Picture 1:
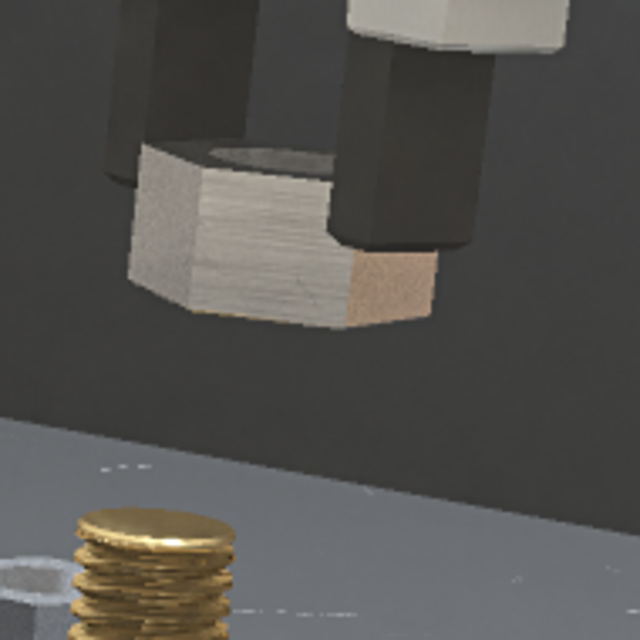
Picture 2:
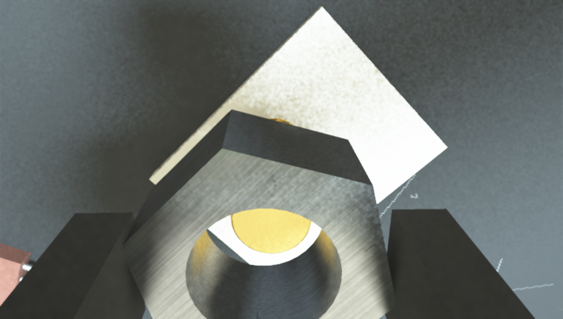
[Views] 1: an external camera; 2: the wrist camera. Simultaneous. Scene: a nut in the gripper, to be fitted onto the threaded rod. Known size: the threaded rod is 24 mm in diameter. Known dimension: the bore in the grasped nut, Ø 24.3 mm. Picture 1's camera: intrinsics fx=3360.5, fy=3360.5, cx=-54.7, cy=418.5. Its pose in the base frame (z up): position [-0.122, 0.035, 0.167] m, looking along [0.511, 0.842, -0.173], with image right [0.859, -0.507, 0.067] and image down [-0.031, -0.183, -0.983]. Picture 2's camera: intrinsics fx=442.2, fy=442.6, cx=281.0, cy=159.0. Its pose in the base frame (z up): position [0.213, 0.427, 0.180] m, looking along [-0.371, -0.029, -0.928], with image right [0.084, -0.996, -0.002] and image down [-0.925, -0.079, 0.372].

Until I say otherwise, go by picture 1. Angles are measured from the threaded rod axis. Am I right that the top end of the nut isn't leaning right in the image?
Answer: No

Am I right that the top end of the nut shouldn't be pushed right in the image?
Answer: Yes

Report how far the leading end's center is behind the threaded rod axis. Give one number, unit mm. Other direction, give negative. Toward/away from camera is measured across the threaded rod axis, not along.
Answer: 13.3

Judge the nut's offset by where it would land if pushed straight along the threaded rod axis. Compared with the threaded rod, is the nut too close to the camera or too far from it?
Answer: Too far

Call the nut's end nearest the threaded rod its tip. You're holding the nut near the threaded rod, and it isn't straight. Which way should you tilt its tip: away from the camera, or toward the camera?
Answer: toward

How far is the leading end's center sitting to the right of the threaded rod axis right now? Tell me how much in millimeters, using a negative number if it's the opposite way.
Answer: 14.7

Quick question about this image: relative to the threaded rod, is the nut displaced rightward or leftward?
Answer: It's displaced rightward.

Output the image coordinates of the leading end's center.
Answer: (277, 299)

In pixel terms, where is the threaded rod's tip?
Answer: (157, 523)

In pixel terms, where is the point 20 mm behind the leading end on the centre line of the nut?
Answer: (292, 163)

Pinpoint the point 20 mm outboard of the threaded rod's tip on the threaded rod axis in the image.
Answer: (168, 386)

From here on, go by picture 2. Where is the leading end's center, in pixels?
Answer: (263, 213)

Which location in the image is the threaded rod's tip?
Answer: (271, 220)

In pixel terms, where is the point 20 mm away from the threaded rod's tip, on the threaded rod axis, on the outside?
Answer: (269, 262)

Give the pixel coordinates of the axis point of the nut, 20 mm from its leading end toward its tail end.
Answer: (264, 276)

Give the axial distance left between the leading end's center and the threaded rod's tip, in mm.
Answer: 32.1 mm

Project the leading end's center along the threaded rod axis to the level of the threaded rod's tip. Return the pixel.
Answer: (268, 155)

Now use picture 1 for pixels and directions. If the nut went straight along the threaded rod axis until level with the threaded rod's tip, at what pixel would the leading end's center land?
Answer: (259, 514)

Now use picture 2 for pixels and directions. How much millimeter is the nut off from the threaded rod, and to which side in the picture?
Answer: 1.8 mm to the left

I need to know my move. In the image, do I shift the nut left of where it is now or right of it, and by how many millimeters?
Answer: Right of it, 1.8 mm
